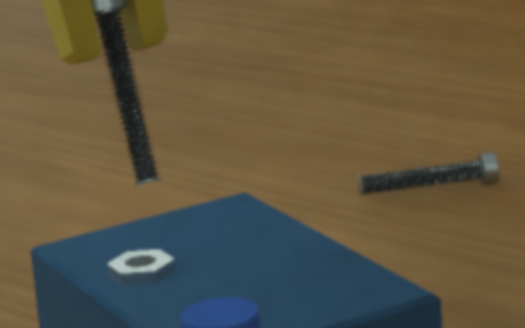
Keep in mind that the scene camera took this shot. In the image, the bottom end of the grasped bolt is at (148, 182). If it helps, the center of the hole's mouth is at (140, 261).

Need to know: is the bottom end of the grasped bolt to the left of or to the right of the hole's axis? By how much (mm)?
3 mm right

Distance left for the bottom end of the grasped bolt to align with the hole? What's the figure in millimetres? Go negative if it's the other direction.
3

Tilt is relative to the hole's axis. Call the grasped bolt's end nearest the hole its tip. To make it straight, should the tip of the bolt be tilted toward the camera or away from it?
The tip should be tilted 19° away from the camera.

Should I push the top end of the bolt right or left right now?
Right

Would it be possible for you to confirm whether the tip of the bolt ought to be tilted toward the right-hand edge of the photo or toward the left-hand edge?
It ought to be tilted toward the left-hand edge.

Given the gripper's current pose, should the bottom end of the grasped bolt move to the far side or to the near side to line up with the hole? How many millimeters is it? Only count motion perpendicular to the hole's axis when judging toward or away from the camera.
5 mm to the far side

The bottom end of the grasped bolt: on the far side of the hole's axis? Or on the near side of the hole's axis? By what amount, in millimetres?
5 mm to the near side

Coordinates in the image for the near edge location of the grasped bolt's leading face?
(147, 182)

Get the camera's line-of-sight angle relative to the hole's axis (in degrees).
69

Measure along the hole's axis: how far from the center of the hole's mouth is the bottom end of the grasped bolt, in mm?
19 mm

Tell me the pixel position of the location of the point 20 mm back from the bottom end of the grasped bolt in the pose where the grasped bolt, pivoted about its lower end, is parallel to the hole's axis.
(139, 88)

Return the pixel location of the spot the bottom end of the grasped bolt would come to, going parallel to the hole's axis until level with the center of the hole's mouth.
(156, 267)
